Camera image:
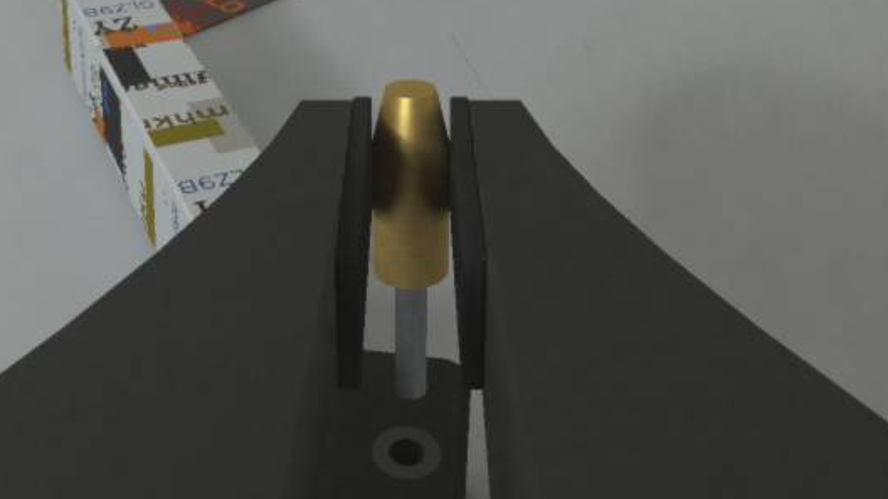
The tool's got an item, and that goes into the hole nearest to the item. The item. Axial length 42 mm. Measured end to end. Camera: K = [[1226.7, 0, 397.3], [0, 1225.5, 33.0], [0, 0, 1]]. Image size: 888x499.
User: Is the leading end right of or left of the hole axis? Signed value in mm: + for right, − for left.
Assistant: -0.1
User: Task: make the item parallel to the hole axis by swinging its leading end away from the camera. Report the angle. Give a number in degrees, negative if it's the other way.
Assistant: 8
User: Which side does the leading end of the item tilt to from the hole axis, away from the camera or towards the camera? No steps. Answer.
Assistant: Towards
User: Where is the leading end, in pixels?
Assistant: (410, 393)
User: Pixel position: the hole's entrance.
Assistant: (406, 452)
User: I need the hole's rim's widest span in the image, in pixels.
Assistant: 36 px
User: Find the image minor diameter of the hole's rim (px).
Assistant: 27 px
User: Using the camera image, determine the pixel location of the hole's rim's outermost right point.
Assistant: (424, 454)
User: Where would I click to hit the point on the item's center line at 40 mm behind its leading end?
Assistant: (410, 104)
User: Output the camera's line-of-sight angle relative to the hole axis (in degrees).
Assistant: 44°
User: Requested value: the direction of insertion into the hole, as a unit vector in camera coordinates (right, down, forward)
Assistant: [-0.06, 0.89, 0.46]
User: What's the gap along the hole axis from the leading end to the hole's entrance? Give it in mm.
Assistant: 10.6 mm
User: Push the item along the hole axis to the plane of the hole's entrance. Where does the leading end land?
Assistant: (405, 453)
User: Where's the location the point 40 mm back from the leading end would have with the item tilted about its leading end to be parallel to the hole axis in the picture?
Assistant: (434, 128)
